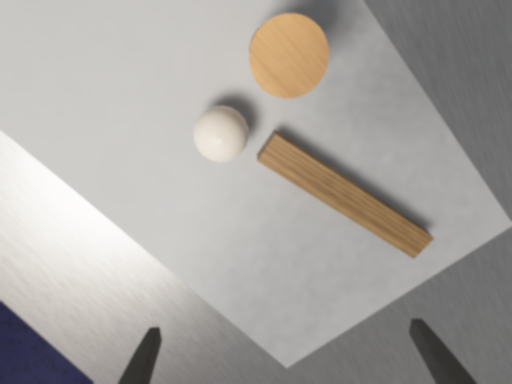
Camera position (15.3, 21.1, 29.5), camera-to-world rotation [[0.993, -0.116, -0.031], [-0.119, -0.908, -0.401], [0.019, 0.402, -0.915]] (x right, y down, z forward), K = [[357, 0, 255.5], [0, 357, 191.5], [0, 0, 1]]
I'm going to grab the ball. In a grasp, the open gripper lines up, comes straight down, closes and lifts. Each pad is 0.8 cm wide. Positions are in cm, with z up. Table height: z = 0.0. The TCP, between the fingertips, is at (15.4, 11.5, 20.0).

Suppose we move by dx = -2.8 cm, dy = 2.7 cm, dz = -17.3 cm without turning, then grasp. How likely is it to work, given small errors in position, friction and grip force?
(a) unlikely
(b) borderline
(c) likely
c

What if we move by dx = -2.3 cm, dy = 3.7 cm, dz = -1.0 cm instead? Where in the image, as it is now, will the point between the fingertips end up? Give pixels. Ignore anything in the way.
(205, 232)

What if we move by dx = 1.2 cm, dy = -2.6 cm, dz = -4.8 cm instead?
(304, 295)

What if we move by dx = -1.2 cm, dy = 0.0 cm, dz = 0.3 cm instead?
(251, 339)

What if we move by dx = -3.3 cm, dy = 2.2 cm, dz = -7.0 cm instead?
(204, 200)
